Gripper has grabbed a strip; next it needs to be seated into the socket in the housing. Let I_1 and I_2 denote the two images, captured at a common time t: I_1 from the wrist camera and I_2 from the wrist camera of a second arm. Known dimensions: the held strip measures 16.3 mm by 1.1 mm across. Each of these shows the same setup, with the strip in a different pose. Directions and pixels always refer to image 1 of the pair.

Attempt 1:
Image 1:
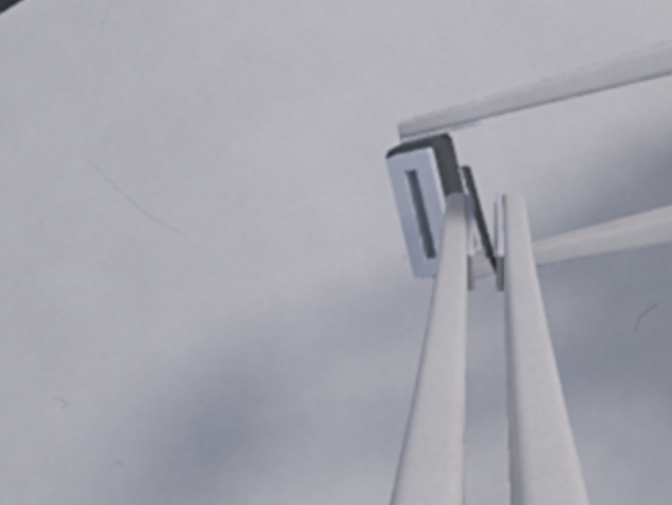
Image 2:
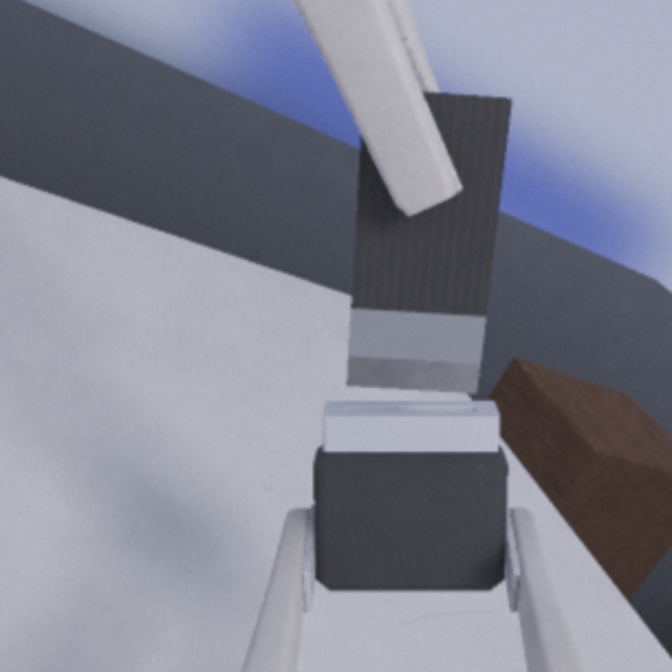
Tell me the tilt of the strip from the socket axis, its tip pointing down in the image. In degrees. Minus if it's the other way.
6

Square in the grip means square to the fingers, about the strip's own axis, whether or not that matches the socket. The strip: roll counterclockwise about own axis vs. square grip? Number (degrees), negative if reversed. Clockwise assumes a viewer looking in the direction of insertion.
16

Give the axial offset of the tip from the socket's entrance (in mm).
5.3 mm

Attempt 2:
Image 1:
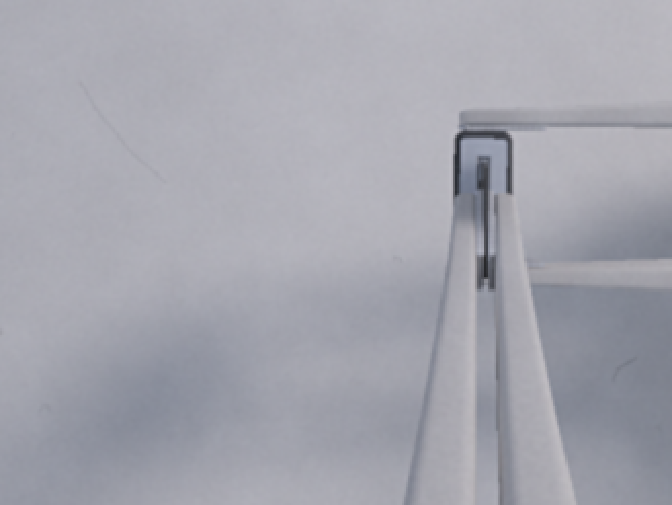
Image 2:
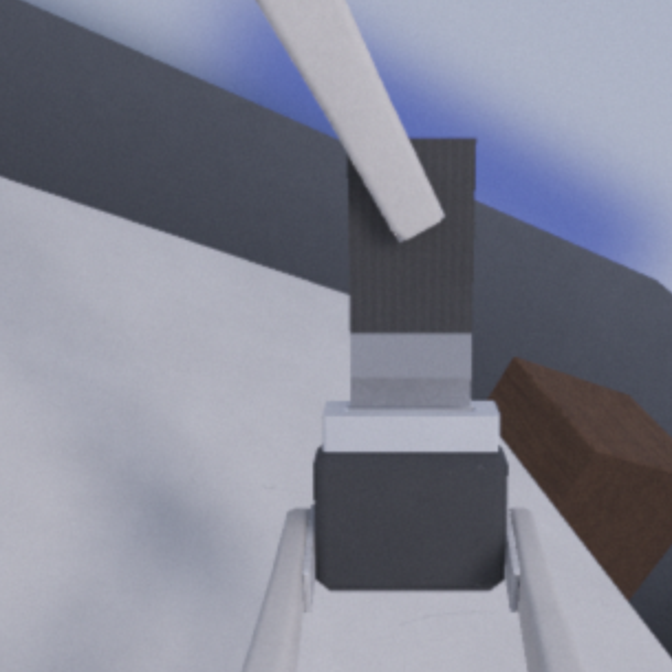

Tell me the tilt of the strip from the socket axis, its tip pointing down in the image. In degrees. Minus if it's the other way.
0

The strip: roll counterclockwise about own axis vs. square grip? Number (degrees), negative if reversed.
0

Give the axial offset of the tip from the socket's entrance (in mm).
0.3 mm

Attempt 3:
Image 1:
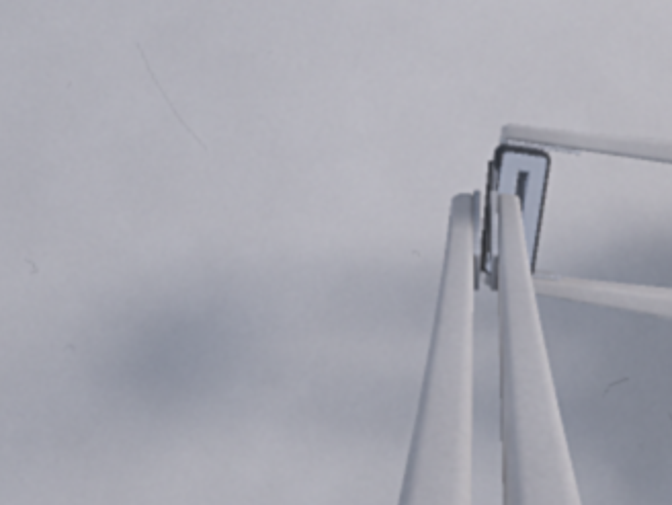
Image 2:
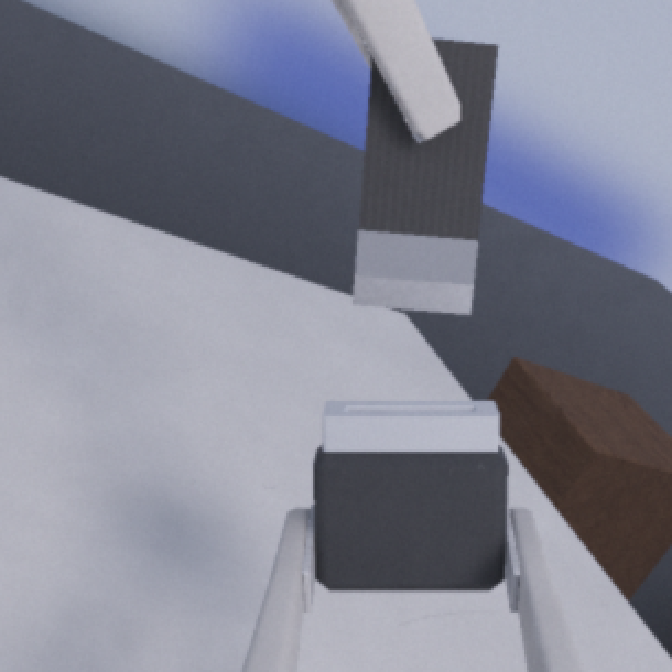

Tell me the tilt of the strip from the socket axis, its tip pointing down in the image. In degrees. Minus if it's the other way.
5

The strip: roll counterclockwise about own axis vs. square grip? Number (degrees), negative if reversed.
-5

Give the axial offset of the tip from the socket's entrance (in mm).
12.7 mm

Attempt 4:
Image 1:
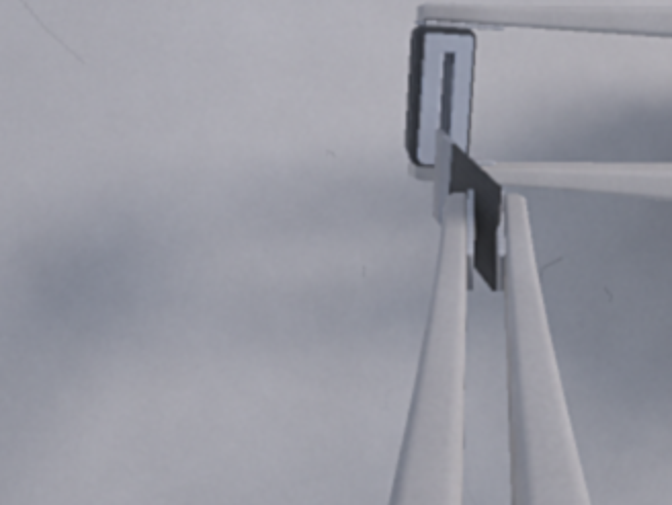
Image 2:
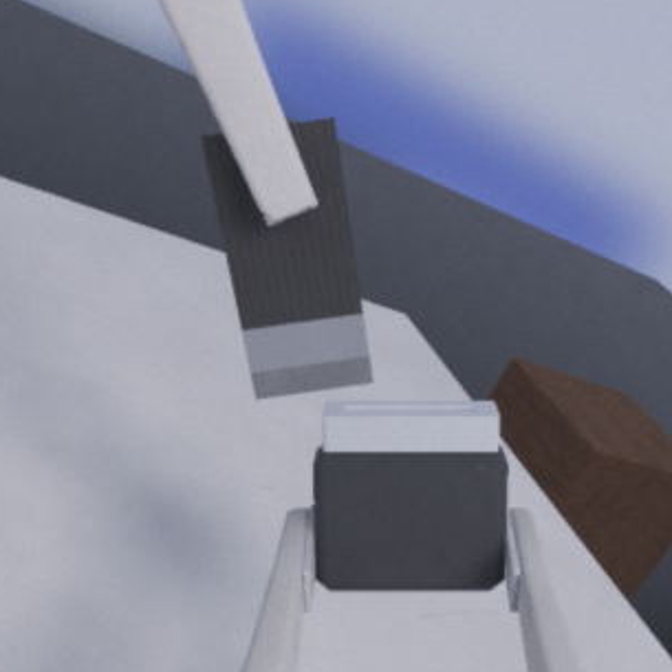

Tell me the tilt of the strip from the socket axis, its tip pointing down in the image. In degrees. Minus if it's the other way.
-8

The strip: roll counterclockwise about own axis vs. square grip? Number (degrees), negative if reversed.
-2

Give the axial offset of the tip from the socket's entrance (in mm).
2.3 mm
